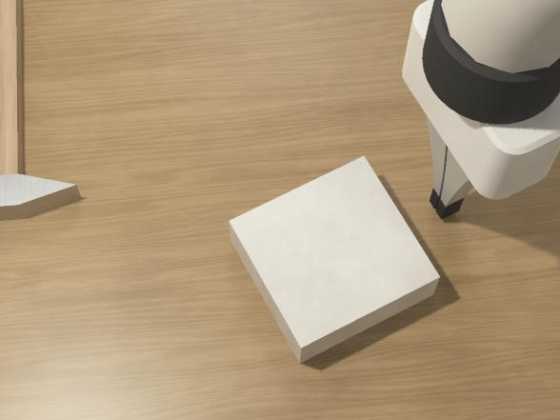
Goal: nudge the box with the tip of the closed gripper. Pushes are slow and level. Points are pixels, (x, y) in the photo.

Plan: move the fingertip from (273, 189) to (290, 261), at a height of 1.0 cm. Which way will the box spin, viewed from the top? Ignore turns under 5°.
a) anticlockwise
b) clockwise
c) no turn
a
